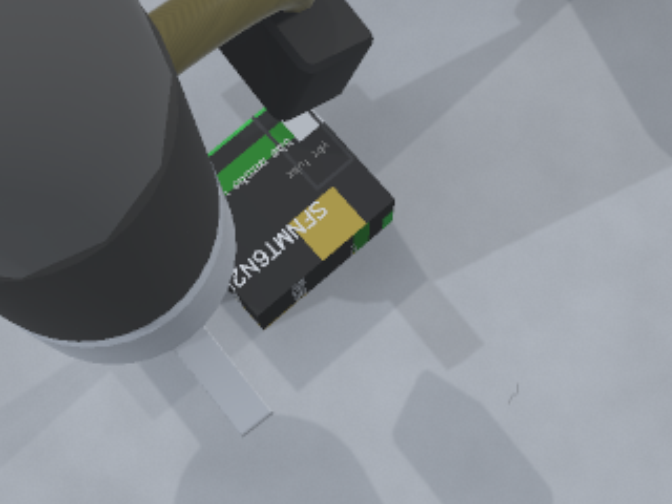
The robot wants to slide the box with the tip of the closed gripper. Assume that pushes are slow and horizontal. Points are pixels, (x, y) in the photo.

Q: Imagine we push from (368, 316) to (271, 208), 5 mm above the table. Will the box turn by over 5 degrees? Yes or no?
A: No
